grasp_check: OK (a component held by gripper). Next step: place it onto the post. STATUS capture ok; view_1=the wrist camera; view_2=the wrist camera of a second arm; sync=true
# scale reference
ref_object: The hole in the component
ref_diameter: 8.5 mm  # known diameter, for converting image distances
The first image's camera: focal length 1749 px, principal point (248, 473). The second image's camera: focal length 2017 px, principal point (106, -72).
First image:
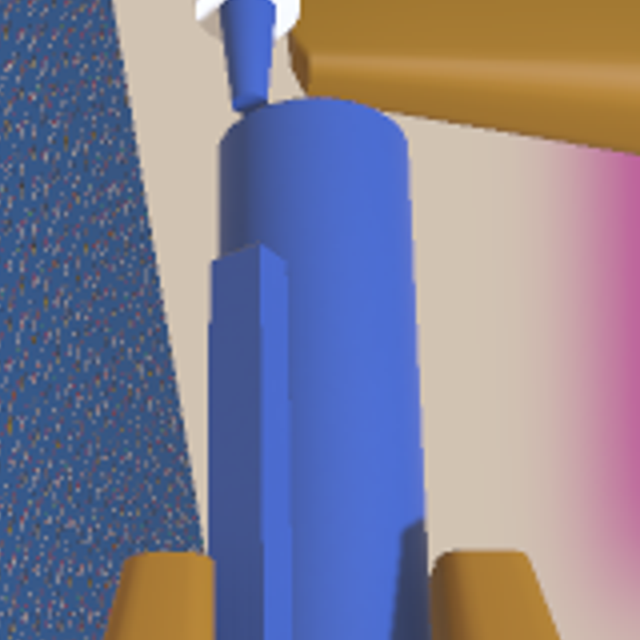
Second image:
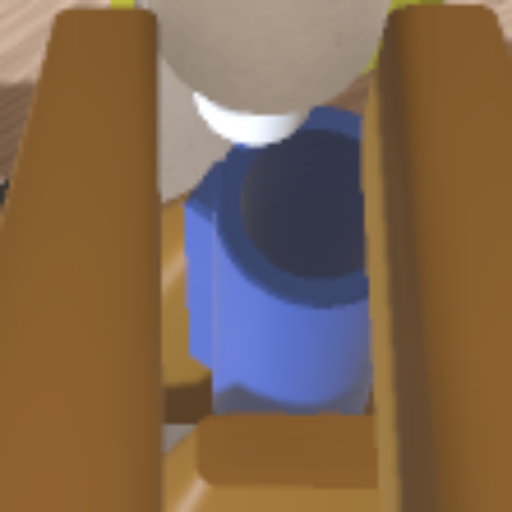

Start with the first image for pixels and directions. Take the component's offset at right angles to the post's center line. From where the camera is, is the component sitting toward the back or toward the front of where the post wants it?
back
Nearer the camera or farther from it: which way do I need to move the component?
Nearer the camera.
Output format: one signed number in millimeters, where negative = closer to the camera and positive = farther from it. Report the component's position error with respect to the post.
3.9
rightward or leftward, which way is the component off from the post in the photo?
rightward
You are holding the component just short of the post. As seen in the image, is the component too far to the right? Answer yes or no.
Yes
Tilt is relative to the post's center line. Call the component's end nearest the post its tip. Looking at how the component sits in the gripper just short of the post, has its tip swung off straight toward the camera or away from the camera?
Its tip has swung 2° toward the camera.
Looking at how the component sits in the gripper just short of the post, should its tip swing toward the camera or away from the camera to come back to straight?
Its tip should swing 2° away from the camera.
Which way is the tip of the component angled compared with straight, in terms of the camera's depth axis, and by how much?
Toward the camera, 2°
